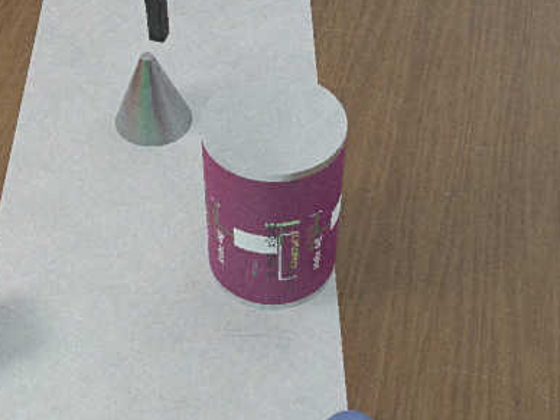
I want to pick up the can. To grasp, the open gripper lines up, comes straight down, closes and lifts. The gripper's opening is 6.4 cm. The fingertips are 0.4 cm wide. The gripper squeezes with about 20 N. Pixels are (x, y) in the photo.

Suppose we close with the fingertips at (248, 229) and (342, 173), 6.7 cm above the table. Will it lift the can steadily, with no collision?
No.
